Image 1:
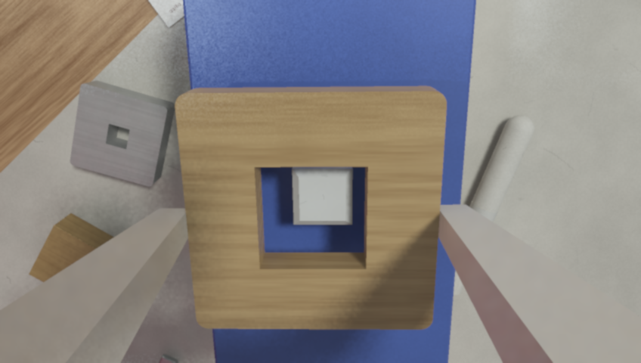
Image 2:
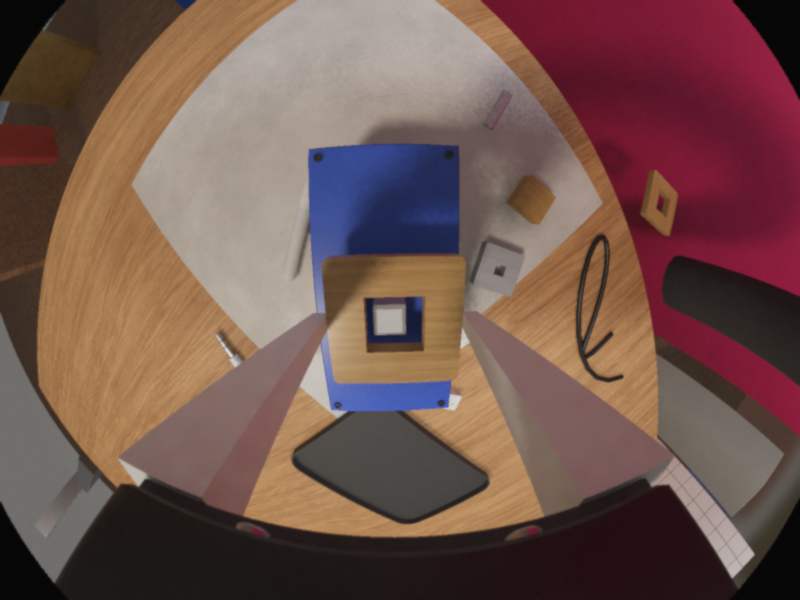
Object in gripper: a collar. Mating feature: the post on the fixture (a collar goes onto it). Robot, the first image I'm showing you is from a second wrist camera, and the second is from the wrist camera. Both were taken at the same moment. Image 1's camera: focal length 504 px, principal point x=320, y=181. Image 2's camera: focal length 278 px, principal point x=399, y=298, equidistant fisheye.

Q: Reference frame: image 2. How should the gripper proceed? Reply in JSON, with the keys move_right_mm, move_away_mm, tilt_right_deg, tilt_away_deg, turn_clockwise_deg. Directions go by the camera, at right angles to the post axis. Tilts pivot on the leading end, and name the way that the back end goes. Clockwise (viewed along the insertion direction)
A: {"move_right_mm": -2.4, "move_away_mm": 1.7, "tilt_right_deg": 0, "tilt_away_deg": 0, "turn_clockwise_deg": 0}
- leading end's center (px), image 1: x=313, y=205
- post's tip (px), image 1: x=322, y=199
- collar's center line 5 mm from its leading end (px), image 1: x=312, y=212
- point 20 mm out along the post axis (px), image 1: x=320, y=229
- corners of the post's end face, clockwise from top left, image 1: x=298, y=177, x=345, y=177, x=345, y=220, x=299, y=220
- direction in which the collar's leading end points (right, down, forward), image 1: [0.03, -0.30, 0.95]
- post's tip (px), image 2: x=389, y=321
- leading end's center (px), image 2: x=394, y=318
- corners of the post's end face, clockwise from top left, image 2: x=376, y=309, x=402, y=309, x=402, y=332, x=377, y=333
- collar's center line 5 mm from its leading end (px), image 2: x=394, y=321
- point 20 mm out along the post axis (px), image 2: x=389, y=339
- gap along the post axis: 0 mm
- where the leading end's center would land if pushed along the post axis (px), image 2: x=394, y=317
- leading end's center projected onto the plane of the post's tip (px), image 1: x=313, y=205
